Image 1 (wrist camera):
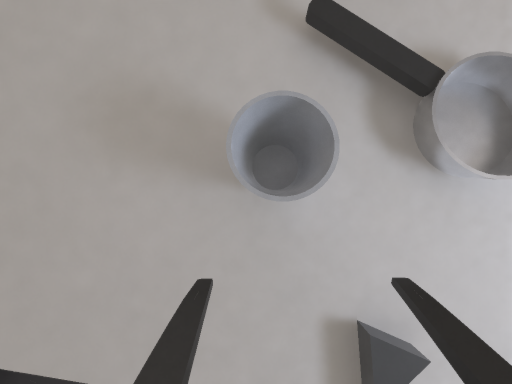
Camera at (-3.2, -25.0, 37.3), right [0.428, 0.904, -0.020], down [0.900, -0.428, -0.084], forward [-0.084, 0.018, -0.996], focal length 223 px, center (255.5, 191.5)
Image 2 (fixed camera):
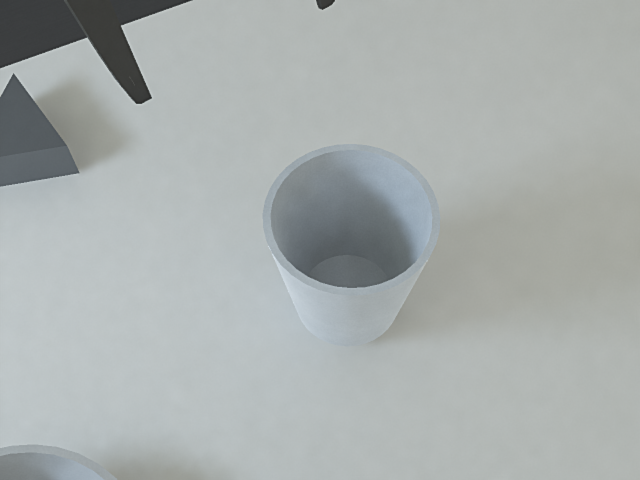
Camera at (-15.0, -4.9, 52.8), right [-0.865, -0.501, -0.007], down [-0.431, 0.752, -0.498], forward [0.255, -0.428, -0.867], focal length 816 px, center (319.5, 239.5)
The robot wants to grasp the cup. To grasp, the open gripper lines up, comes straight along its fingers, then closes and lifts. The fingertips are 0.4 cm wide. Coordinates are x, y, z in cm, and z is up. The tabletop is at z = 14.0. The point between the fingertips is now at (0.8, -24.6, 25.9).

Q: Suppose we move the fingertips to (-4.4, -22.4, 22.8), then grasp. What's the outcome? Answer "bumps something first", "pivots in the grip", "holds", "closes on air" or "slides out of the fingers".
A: closes on air
